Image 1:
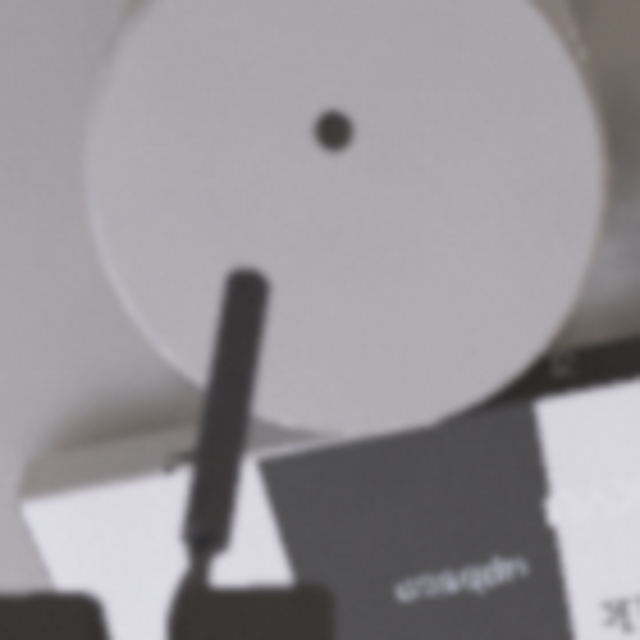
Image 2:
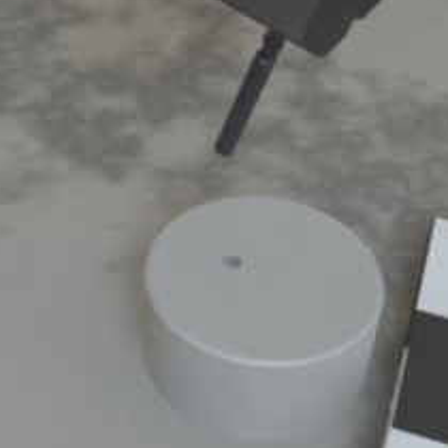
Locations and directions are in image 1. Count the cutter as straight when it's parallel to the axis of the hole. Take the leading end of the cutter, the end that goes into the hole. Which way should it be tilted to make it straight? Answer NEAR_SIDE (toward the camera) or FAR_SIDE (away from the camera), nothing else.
FAR_SIDE

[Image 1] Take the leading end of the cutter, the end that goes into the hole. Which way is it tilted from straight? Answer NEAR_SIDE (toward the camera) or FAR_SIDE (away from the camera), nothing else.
NEAR_SIDE

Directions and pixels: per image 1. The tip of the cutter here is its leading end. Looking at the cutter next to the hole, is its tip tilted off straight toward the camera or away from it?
Its tip is tilted off toward the camera.

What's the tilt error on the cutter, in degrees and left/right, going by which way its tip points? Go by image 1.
4.3° right

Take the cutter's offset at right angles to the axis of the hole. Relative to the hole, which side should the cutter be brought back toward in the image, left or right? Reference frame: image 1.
Right

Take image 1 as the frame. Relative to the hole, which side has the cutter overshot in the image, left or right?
Left

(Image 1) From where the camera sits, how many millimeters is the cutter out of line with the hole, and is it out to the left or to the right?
7.4 mm, to the left
